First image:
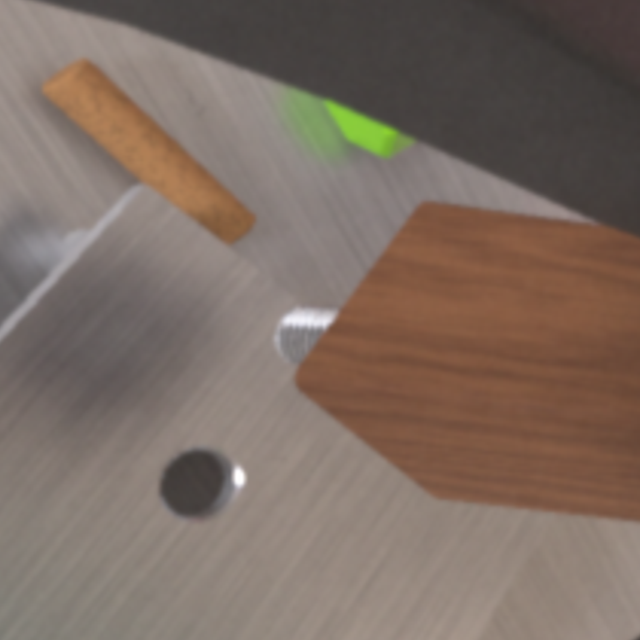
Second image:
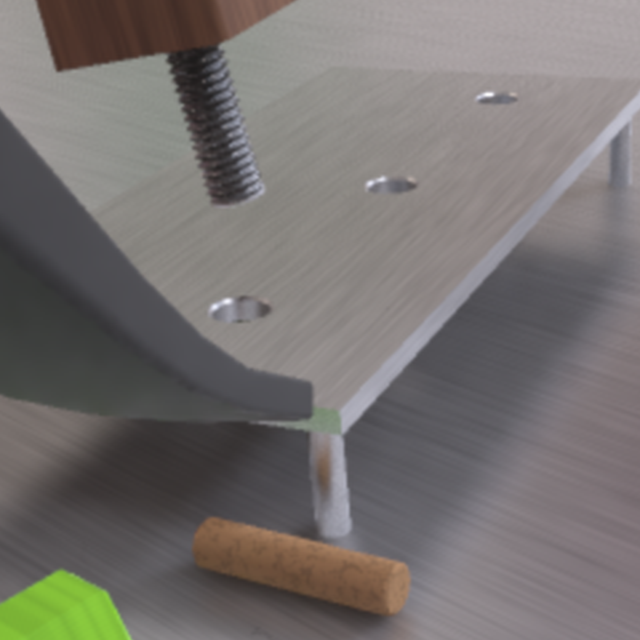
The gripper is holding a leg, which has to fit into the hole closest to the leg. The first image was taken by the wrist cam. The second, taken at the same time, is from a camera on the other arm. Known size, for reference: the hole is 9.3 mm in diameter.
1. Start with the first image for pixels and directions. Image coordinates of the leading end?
[303, 335]
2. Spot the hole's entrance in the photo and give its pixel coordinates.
[201, 483]
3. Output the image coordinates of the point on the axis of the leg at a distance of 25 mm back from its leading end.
[448, 354]
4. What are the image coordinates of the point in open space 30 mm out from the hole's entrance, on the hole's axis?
[317, 503]
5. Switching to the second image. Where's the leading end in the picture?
[237, 197]
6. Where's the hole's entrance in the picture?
[241, 309]
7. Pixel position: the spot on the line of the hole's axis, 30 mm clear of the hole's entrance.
[218, 118]
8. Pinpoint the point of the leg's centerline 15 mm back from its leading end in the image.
[205, 89]
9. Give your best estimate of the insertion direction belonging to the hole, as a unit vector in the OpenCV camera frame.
[0.07, 0.87, 0.49]
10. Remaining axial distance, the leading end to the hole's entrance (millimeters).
24.5 mm
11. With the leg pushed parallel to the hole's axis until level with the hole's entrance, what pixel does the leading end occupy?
[257, 361]
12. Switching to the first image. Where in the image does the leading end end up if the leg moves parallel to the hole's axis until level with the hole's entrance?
[210, 333]
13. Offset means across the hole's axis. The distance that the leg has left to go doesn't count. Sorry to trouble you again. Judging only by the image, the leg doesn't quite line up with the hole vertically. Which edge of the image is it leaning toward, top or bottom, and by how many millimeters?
Top, 20.1 mm
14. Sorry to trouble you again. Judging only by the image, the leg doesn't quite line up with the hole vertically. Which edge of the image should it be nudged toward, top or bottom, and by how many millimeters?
Bottom, 20.1 mm
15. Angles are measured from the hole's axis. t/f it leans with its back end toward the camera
false
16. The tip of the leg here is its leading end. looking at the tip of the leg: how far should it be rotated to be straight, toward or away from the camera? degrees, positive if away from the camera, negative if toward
+10°
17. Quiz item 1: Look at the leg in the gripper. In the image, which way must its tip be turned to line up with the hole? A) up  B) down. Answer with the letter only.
B
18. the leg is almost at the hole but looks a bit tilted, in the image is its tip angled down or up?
its tip is angled up.
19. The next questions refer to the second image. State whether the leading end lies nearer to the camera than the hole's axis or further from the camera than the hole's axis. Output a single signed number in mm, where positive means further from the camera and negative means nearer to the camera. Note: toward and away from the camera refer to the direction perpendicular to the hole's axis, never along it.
-20.2
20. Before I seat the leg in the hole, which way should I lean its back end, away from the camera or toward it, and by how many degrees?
Toward the camera, by 3 degrees.
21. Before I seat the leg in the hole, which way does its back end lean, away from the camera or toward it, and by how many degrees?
Away from the camera, by 3 degrees.
